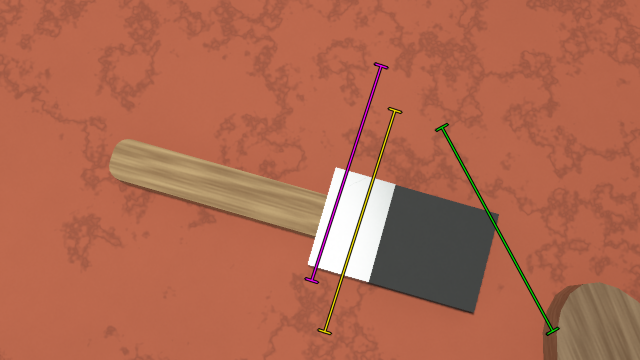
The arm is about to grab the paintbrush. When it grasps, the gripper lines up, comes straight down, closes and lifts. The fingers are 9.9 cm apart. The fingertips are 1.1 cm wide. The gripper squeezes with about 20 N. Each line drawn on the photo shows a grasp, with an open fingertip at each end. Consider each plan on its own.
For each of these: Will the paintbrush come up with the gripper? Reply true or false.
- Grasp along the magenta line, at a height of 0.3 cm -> true
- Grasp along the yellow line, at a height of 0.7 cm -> true
